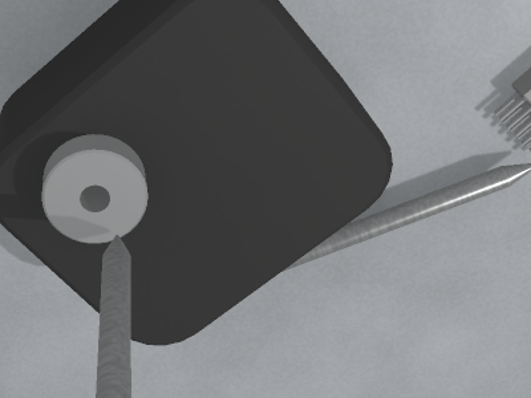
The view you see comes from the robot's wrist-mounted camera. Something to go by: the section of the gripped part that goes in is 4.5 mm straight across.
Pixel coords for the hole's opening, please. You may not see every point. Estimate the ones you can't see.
[95, 198]
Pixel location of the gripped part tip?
[117, 236]
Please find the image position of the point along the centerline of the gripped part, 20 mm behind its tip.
[115, 306]
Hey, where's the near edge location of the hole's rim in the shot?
[94, 185]
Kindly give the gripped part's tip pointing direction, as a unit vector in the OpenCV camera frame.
[0.00, -0.46, 0.89]
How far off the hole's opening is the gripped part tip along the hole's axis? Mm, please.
1.8 mm
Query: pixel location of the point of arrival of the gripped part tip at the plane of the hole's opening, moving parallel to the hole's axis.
[116, 231]
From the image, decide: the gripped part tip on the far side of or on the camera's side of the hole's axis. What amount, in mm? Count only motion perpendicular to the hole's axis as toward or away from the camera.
6.3 mm to the far side
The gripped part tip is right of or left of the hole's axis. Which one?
Right
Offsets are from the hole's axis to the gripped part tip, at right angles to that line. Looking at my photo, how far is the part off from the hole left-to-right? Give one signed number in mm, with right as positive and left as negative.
+3.3 mm
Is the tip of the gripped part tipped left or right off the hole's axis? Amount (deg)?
2.7° right
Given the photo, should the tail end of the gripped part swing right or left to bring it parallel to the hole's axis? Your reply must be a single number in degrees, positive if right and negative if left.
2.7
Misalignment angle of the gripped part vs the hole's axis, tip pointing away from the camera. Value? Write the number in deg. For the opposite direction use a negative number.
-0.8
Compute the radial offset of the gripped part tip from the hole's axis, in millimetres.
7.2
